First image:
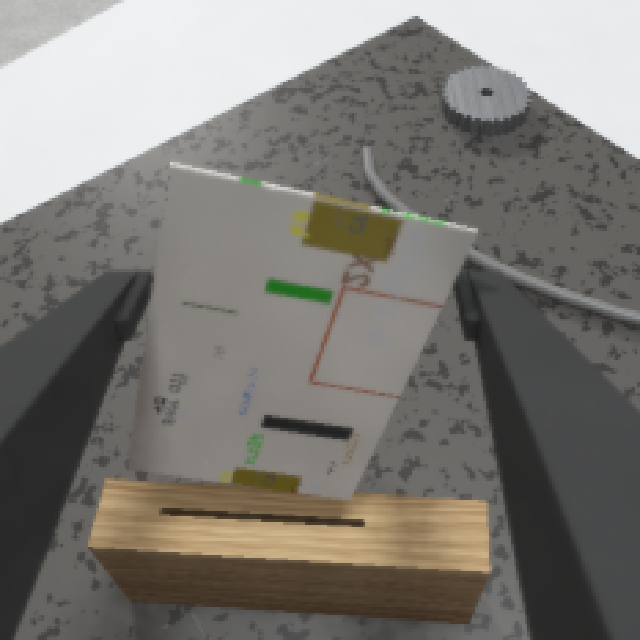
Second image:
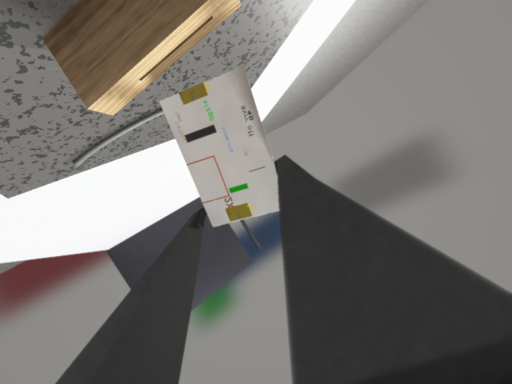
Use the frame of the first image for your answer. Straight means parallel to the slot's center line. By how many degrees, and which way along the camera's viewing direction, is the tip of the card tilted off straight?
5° toward the camera
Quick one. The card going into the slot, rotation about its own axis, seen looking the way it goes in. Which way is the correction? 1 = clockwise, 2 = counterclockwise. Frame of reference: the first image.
1
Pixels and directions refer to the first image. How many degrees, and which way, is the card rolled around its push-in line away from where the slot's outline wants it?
4° counterclockwise.
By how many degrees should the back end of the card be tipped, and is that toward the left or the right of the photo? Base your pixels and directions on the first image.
19°, toward the left.
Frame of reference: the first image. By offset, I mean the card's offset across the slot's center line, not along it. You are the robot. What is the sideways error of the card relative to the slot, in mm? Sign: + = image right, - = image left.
-2.6 mm
